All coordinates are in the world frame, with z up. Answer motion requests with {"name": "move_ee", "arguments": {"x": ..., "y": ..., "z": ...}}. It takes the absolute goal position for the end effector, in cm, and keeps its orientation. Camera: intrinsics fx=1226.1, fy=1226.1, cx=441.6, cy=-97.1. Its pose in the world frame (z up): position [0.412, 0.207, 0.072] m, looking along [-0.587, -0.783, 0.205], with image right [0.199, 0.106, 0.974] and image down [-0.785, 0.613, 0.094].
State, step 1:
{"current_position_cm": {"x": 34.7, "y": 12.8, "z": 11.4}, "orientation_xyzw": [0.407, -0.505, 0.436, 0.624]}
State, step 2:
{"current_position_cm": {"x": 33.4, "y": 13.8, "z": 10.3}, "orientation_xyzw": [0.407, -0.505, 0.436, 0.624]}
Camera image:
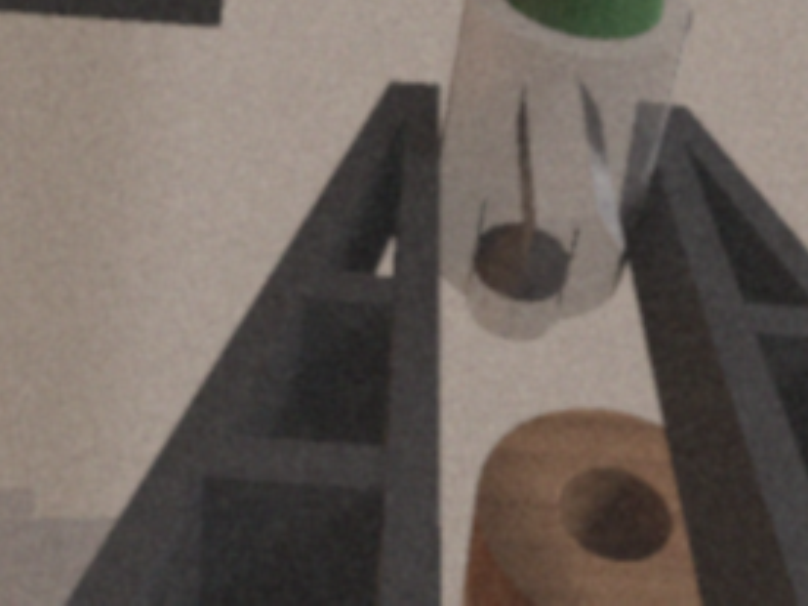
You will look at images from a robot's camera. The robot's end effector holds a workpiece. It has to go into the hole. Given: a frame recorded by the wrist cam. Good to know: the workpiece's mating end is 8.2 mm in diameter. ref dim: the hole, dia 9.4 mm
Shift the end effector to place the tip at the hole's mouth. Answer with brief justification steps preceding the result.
Now at {"x": 33.4, "y": 13.8, "z": 10.3}
Move by {"x": -0.7, "y": 1.4, "z": 0.8}
x: 33.4 - 0.7 = 32.7
y: 13.8 + 1.4 = 15.2
z: 10.3 + 0.8 = 11.1
Final answer: {"name": "move_ee", "arguments": {"x": 32.7, "y": 15.2, "z": 11.1}}

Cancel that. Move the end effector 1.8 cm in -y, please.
{"name": "move_ee", "arguments": {"x": 33.4, "y": 12.0, "z": 10.3}}
